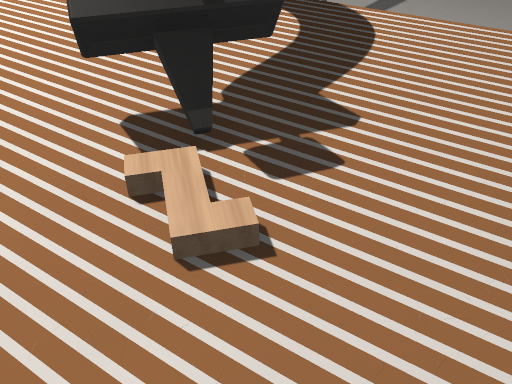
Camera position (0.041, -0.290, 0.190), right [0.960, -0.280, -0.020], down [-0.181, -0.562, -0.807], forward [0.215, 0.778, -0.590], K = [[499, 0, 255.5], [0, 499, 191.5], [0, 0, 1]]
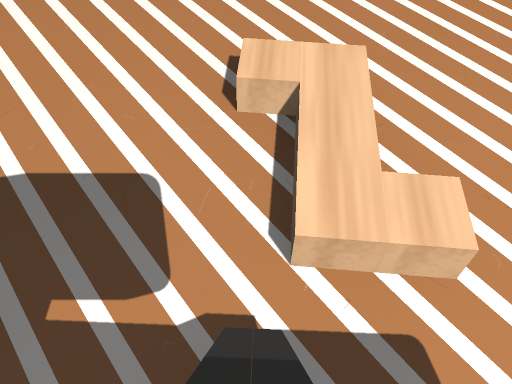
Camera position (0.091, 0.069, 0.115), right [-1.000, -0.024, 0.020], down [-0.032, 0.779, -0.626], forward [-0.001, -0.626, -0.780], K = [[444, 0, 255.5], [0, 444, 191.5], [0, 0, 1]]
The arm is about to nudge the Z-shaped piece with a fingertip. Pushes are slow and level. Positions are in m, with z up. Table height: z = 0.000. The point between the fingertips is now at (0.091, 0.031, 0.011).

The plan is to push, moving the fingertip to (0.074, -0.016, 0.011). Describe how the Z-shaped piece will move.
It slides along with almost no turn.

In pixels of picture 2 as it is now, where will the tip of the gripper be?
(311, 191)

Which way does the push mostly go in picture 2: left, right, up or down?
up

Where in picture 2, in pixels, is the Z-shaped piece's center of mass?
(333, 139)

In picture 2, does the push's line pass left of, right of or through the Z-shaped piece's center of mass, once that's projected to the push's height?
Through it
